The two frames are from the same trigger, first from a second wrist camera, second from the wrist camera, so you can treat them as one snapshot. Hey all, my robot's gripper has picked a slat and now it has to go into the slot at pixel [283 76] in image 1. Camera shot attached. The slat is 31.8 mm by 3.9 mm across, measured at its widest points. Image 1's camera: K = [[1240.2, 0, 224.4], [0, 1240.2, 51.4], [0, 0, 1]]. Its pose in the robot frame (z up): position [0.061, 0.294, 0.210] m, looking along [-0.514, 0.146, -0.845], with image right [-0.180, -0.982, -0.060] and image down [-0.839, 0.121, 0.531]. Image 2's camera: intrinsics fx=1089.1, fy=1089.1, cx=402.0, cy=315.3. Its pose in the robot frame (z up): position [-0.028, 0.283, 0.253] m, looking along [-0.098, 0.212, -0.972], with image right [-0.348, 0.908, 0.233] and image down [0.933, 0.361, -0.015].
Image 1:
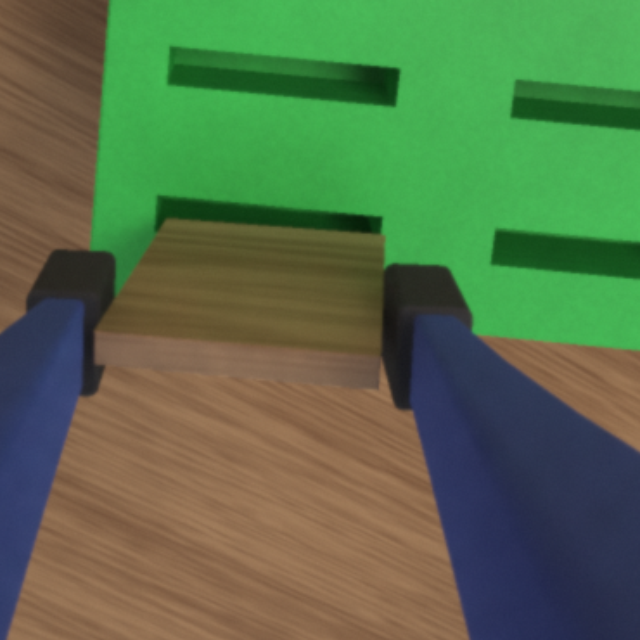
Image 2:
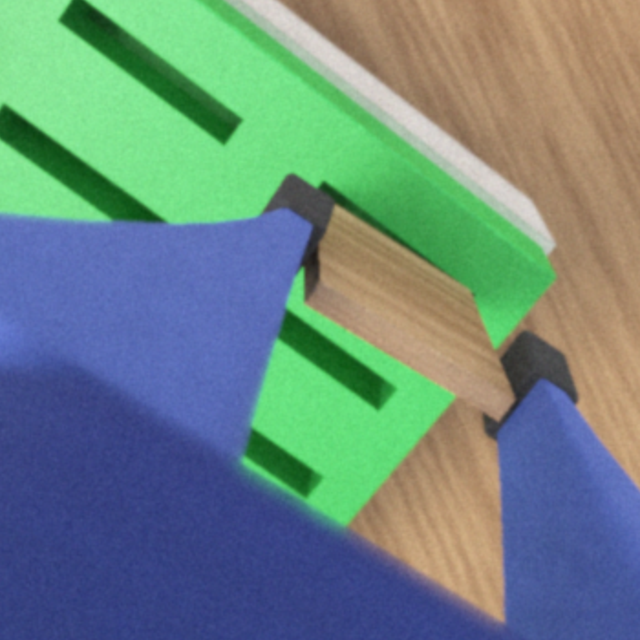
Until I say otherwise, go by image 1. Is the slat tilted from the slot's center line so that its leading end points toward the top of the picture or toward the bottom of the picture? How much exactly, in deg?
Down, 1°

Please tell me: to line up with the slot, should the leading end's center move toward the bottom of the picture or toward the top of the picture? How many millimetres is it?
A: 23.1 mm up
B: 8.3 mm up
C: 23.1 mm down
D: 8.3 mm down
A

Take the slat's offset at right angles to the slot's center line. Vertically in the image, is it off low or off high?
Low

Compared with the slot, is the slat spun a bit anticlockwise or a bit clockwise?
anticlockwise
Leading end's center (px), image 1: [274, 239]
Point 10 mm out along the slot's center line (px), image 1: [284, 90]
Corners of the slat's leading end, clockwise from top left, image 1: [167, 218], [385, 234], [384, 261], [166, 243]
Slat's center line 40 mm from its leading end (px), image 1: [239, 345]
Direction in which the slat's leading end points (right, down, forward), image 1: [0.14, -0.15, 0.98]
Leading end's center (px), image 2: [388, 250]
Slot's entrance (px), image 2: [314, 346]
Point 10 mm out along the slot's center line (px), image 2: [309, 365]
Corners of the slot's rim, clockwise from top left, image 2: [247, 279], [398, 388], [379, 411], [228, 304]
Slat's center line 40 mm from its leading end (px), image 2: [409, 340]
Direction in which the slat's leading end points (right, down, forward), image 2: [-0.09, -0.36, 0.93]
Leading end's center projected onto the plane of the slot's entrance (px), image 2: [388, 244]
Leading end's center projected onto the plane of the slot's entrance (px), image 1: [274, 229]
